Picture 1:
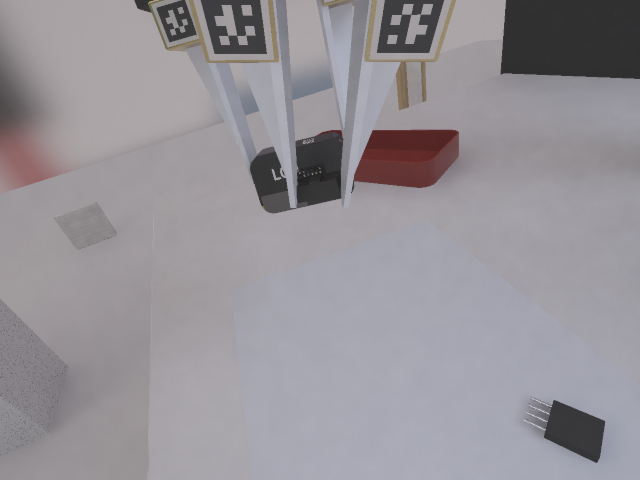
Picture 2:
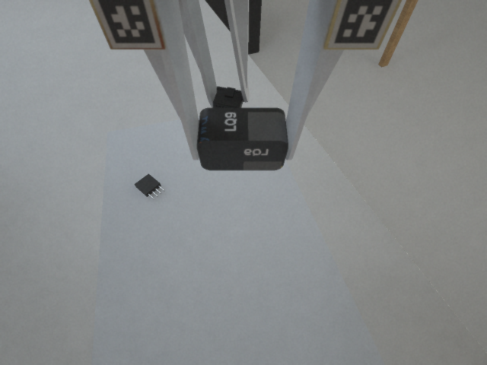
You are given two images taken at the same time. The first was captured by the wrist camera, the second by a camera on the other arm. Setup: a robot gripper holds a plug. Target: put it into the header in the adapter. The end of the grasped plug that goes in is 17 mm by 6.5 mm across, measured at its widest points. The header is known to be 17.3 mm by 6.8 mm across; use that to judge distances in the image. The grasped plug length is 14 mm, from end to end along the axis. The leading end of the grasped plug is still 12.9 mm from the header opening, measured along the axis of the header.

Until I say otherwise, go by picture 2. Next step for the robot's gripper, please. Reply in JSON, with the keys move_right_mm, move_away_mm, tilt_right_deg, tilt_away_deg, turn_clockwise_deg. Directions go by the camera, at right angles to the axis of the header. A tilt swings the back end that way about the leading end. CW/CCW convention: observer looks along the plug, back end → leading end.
{"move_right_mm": 6.8, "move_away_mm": -2.0, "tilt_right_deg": -12, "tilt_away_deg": 0, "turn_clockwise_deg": 2}

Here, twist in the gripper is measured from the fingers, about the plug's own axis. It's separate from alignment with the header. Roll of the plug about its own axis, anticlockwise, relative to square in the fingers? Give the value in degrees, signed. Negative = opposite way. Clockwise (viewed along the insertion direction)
+16
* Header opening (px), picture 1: (307, 173)
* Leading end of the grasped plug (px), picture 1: (323, 180)
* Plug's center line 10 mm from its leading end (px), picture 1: (318, 188)
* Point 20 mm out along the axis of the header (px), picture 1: (307, 184)
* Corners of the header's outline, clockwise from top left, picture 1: (288, 171), (323, 162), (326, 176), (292, 184)
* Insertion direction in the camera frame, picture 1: [0.00, -0.43, 0.90]
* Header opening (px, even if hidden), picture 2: (237, 123)
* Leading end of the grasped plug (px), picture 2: (226, 109)
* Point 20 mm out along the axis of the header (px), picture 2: (237, 98)
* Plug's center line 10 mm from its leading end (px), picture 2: (229, 97)
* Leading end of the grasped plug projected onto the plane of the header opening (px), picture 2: (225, 125)
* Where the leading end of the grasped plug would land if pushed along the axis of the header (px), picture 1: (322, 173)
